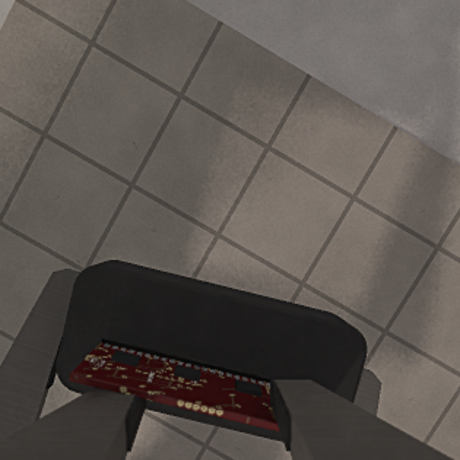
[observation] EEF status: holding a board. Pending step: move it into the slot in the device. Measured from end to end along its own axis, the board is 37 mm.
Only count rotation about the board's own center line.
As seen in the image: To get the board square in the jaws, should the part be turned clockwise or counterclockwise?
counterclockwise
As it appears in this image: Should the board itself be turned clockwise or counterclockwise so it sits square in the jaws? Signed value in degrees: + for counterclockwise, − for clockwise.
14
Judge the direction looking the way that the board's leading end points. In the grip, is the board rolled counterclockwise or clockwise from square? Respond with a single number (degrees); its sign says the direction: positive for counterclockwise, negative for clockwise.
-14
